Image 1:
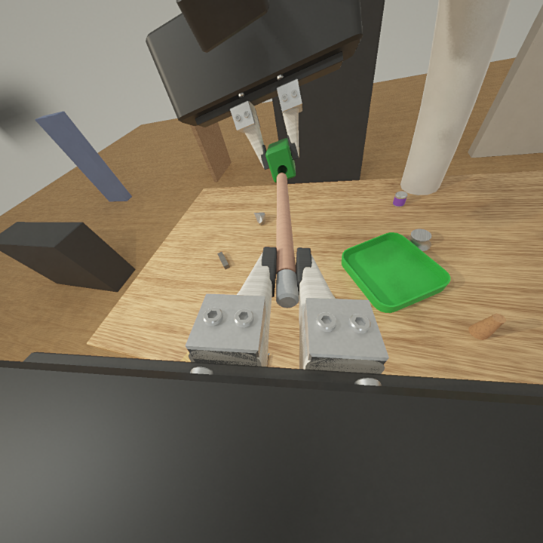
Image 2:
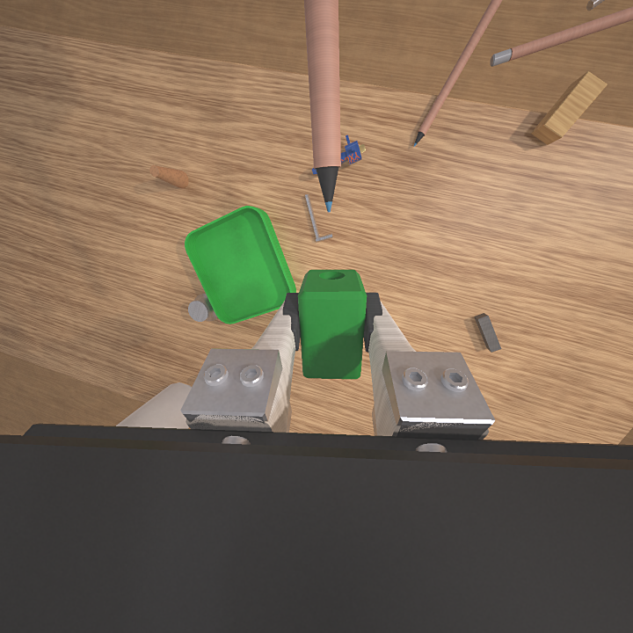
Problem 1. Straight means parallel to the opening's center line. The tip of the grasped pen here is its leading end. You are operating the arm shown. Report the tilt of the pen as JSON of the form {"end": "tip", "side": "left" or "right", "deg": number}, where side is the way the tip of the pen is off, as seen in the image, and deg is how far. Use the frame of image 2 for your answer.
{"end": "tip", "side": "right", "deg": 2}
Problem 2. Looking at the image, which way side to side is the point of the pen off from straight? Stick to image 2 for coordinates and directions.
Right
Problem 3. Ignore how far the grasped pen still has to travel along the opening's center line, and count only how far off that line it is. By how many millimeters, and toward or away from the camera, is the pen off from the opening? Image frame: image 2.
4.3 mm toward the camera.
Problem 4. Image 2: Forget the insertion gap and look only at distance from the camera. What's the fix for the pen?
Move it away from the camera.
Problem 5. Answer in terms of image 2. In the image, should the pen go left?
No
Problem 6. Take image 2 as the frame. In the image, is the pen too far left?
Yes
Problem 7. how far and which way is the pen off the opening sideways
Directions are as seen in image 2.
1.1 mm left
